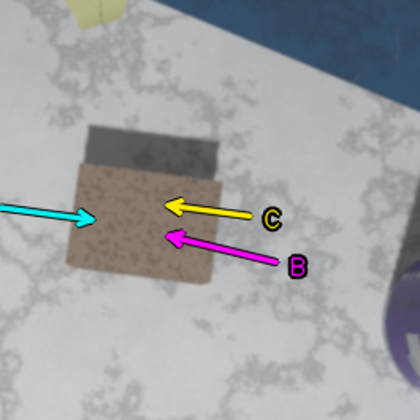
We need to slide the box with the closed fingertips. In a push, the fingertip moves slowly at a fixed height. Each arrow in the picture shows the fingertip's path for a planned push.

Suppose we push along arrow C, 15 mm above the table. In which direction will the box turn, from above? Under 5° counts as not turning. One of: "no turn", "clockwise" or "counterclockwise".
counterclockwise
